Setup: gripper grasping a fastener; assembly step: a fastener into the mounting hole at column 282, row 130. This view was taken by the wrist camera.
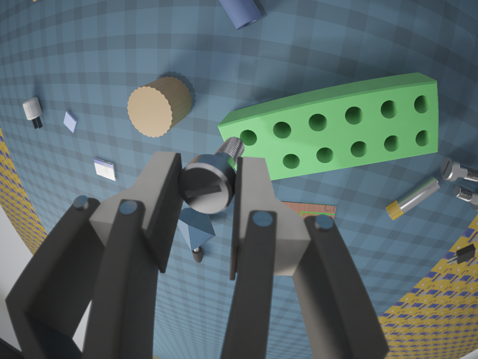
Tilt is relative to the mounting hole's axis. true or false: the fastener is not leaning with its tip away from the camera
false
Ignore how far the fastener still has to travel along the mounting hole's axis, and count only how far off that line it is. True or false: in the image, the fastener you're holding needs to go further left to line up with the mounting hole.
False
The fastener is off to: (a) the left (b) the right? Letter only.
a
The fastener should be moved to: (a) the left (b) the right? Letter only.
b
